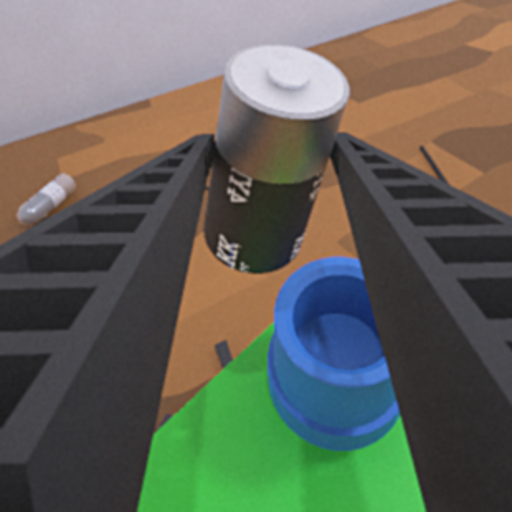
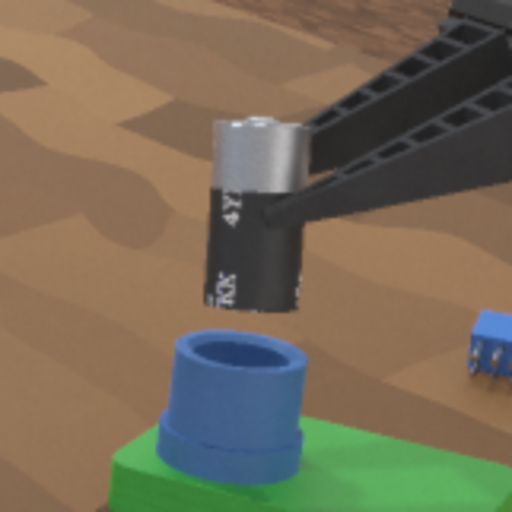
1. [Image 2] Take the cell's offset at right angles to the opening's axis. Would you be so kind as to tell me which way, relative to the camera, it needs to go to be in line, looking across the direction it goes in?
Away from the camera

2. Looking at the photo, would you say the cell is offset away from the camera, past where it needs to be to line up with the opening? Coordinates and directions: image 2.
No

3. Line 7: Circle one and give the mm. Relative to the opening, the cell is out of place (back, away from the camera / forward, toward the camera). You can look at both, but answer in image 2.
Forward, toward the camera, 26.9 mm

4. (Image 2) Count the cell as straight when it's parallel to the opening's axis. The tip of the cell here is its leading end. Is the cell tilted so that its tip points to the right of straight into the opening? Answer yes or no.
yes

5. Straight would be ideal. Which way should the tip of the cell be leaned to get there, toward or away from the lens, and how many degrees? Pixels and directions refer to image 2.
Away from the lens, 9.4°
